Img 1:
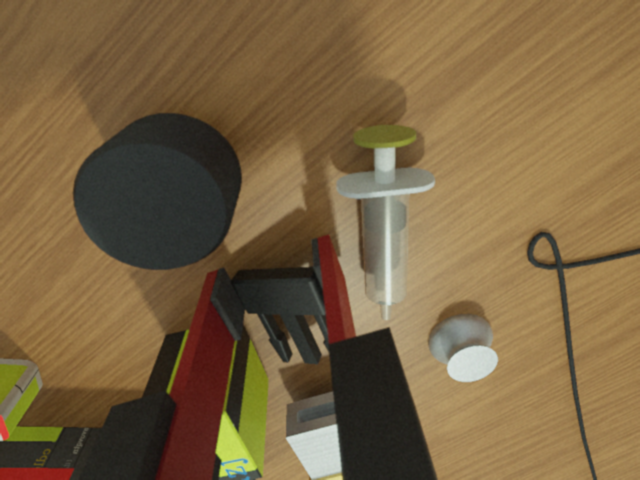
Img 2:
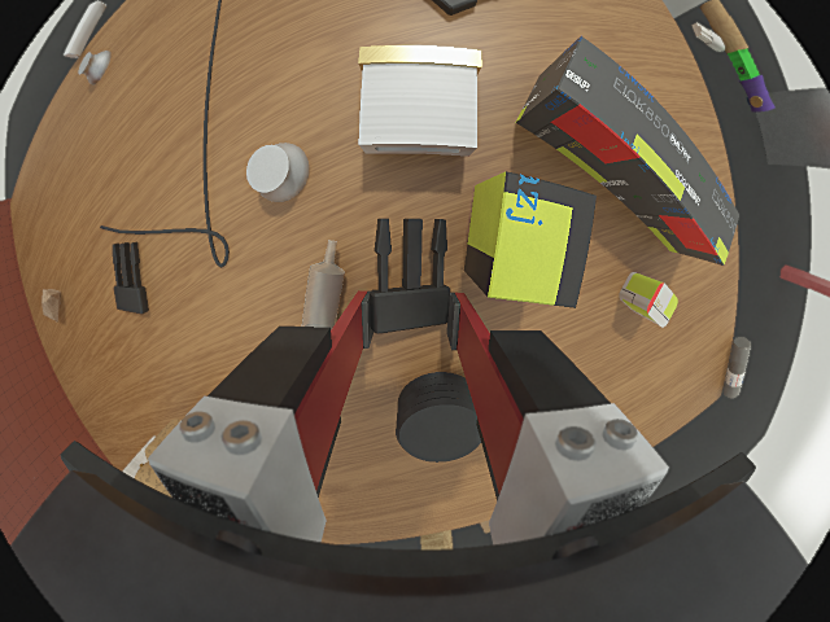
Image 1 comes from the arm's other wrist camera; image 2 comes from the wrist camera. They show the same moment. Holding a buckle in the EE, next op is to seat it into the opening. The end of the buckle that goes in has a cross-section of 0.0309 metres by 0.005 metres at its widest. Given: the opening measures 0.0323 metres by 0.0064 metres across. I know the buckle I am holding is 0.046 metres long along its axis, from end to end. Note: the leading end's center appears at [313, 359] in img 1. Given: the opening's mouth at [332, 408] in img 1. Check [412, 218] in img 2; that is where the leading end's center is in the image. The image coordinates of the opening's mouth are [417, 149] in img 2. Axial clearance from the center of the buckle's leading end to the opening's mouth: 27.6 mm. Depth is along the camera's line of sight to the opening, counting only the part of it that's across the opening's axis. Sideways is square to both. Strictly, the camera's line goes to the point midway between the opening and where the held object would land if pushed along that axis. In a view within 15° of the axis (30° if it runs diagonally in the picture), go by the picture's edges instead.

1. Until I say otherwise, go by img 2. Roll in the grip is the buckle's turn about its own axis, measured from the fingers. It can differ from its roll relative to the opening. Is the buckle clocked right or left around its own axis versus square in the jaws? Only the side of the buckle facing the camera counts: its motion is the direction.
Right
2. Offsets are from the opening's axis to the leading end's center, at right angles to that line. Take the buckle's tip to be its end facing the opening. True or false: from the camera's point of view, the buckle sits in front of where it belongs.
False
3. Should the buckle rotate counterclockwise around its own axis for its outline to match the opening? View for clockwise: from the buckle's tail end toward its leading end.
Yes
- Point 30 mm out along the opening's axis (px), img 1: [309, 362]
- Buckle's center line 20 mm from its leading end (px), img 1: [296, 325]
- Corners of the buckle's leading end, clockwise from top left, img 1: [287, 352], [346, 356], [343, 367], [282, 362]
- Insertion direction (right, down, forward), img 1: [0.31, 0.81, 0.50]
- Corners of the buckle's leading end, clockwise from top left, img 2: [377, 218], [381, 218], [440, 219], [446, 219]
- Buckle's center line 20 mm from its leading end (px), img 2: [411, 267]
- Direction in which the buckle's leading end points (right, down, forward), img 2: [0.02, -0.95, -0.32]
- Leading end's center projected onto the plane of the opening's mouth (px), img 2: [414, 150]
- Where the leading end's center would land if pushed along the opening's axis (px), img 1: [333, 401]
